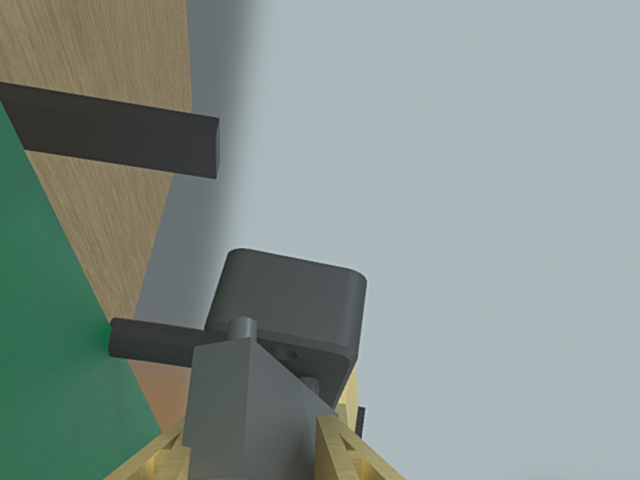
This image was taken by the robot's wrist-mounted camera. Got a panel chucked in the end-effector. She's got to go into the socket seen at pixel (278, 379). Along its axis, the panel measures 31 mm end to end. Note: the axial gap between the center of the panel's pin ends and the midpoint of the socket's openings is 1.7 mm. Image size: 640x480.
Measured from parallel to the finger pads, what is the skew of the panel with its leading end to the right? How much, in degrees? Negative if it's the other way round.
0
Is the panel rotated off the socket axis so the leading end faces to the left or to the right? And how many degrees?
left, 10°
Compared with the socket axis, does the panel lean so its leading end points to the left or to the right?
left
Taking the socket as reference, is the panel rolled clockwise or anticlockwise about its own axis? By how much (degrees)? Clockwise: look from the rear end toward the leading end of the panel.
anticlockwise, 26°
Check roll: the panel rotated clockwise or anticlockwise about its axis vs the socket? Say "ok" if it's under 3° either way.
anticlockwise
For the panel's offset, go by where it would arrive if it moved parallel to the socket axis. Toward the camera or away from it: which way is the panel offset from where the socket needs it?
Toward
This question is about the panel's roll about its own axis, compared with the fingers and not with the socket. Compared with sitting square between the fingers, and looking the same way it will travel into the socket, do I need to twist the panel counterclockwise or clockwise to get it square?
clockwise
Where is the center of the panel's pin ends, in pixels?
(278, 353)
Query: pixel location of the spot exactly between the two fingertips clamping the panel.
(260, 457)
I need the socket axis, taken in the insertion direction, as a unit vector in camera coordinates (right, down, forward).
[0.16, -0.80, 0.58]
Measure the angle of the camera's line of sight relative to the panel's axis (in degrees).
67°
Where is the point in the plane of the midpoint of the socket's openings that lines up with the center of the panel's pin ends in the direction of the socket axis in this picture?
(280, 346)
